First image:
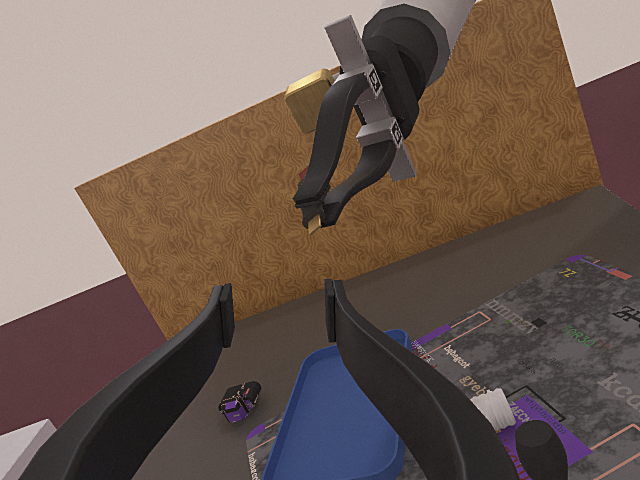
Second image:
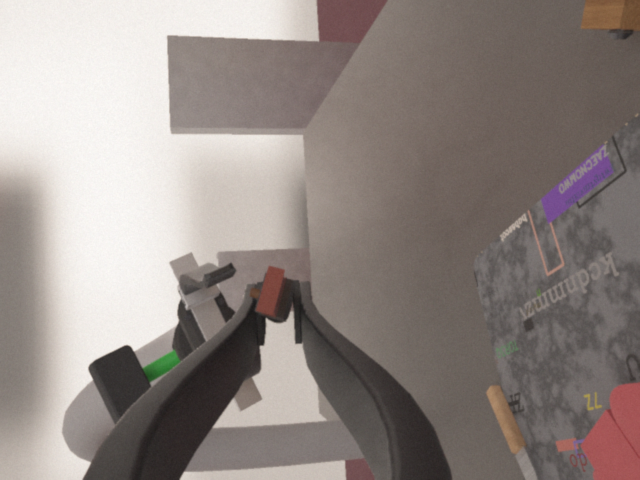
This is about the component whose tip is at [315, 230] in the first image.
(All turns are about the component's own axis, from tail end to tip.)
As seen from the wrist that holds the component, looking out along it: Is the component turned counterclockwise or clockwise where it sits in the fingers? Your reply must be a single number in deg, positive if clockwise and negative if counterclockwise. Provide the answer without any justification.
17

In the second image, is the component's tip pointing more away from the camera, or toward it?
Away
